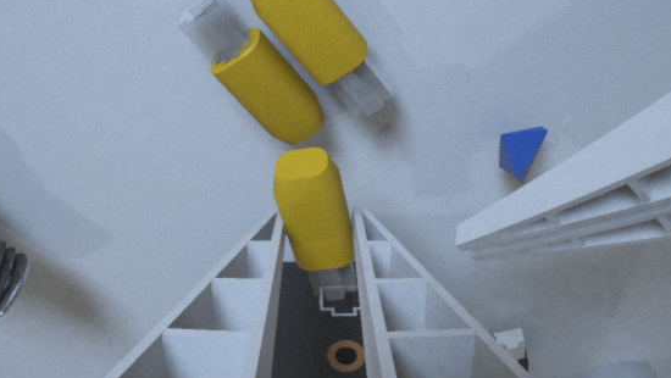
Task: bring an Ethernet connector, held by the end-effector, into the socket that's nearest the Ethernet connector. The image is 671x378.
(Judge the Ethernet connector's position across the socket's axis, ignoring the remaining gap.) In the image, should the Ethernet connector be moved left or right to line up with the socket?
Right
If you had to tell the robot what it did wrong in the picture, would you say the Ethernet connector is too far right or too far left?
I'd say it's too far left.
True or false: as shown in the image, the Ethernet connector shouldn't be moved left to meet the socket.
True
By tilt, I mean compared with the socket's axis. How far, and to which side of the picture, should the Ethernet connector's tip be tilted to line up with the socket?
11° to the left
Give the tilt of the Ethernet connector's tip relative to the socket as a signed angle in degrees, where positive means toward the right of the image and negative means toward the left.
+11°
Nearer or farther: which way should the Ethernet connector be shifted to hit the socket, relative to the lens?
Farther
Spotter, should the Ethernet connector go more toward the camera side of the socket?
No
